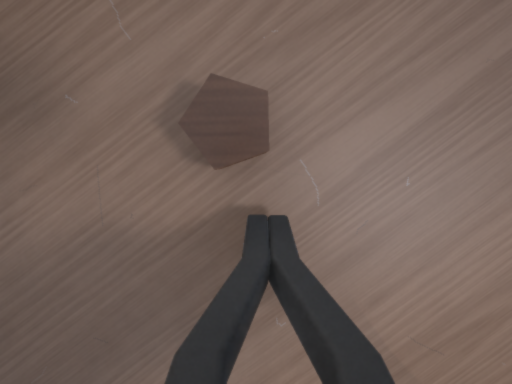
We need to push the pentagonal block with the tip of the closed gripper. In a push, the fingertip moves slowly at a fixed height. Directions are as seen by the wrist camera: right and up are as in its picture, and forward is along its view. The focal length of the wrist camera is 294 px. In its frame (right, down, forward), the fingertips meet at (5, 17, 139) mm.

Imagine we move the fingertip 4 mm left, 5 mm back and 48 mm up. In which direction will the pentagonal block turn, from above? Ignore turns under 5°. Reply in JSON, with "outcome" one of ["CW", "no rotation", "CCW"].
{"outcome": "CCW"}

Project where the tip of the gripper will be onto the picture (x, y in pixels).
(259, 124)

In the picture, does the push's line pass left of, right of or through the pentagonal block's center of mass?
Right of it
